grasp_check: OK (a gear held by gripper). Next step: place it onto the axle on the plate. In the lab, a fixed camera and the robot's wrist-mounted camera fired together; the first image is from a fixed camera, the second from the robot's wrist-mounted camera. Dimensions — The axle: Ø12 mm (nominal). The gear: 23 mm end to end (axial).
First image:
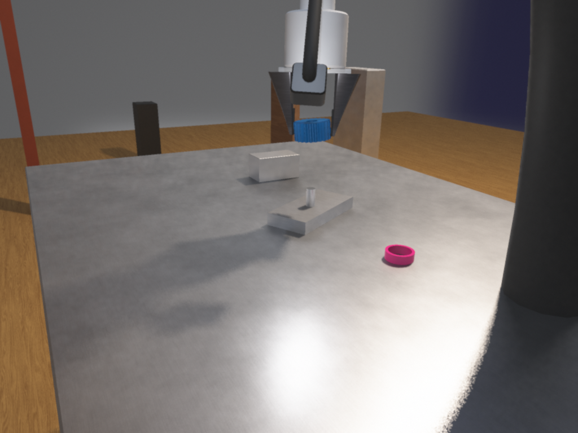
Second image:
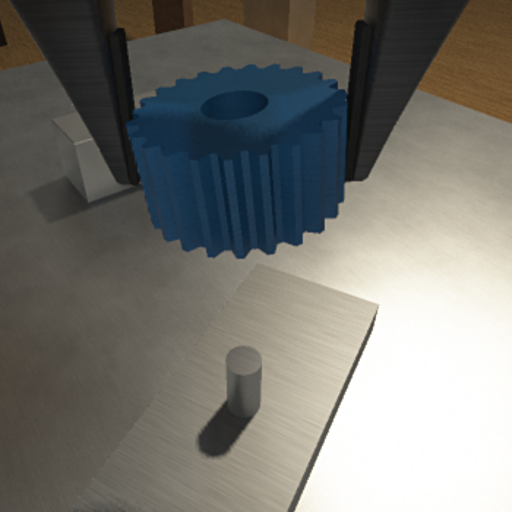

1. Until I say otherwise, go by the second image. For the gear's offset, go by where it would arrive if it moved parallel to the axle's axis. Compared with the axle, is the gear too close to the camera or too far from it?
Too close

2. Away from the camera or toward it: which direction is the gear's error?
Toward the camera.

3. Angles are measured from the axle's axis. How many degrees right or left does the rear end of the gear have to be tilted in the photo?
5° right.

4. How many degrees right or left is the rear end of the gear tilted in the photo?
5° left.

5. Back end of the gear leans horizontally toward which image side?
Left
